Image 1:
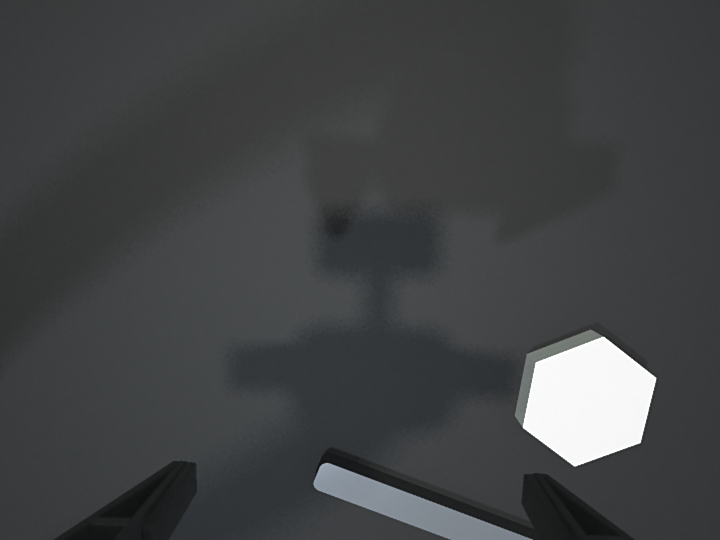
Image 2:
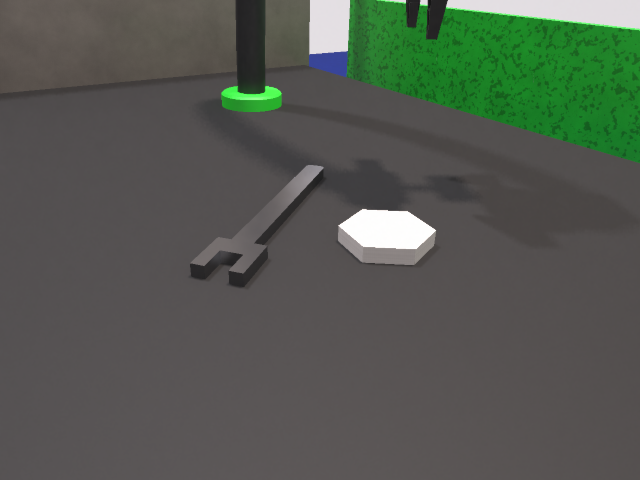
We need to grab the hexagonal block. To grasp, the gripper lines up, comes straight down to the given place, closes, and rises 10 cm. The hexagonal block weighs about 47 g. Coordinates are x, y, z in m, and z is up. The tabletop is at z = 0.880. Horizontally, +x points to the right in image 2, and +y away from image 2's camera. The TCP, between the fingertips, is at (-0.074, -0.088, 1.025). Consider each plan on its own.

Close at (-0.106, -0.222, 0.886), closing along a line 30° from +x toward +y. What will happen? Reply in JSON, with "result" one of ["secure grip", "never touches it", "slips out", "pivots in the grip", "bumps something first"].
{"result": "secure grip"}

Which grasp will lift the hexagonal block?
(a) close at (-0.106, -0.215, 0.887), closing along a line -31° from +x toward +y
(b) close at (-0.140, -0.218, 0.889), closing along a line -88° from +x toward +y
(a)

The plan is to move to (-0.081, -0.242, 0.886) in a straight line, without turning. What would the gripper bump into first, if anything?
The hexagonal block
